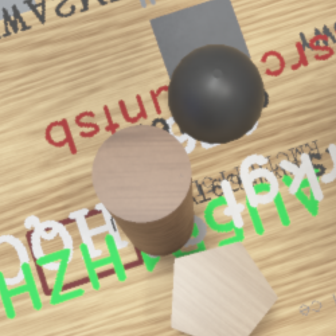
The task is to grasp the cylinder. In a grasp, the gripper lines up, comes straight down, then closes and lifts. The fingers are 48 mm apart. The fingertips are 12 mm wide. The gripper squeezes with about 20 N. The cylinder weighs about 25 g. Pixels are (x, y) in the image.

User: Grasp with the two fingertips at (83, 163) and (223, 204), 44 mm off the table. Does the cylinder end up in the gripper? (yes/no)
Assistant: yes
